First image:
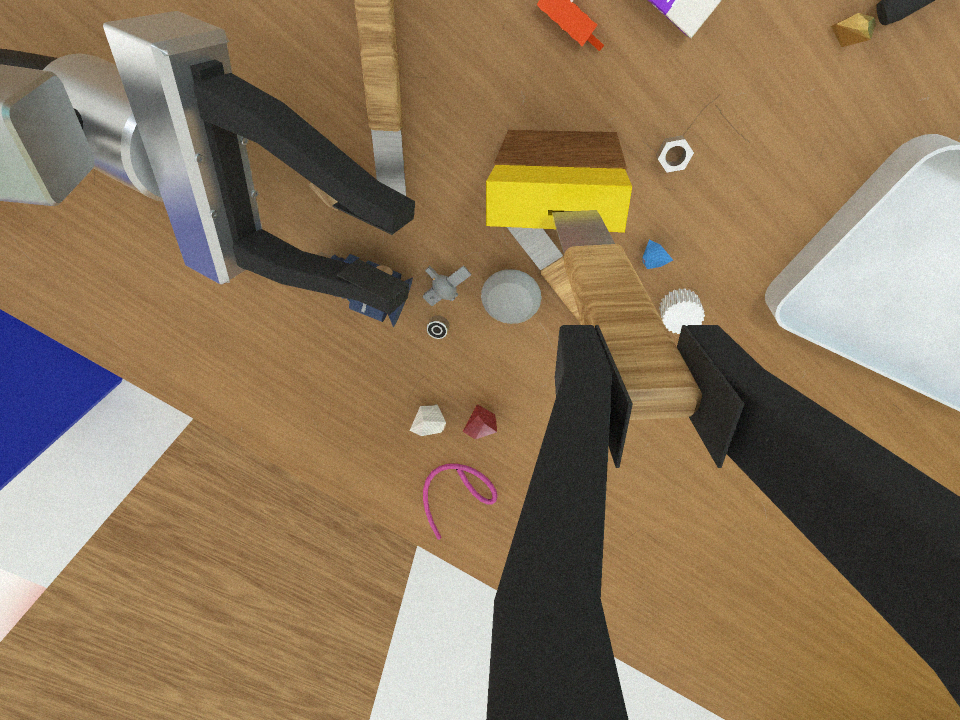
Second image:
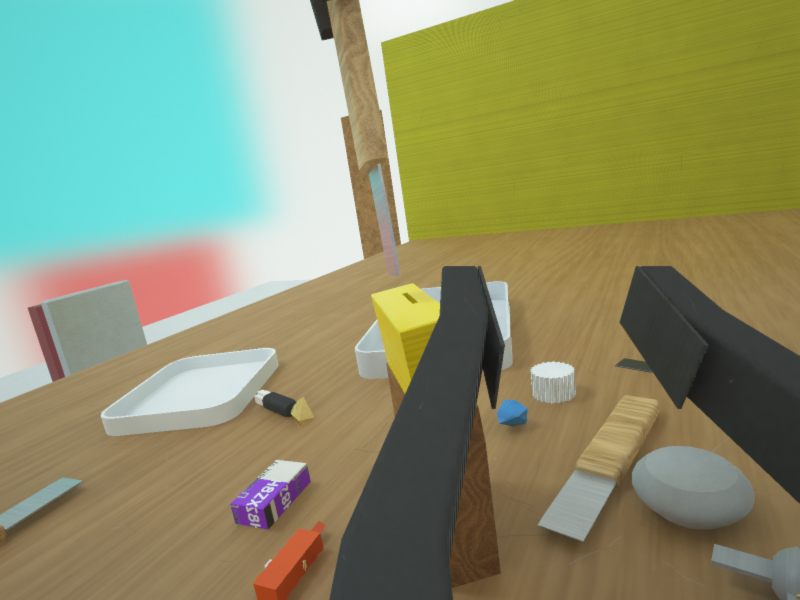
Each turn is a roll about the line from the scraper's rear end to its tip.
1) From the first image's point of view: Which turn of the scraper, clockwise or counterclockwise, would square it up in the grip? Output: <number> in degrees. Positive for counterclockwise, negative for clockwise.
-4
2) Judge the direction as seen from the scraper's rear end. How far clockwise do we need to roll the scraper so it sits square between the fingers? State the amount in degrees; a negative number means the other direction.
4
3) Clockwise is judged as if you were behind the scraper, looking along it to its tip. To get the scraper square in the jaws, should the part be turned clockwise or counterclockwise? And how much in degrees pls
clockwise, 4 degrees
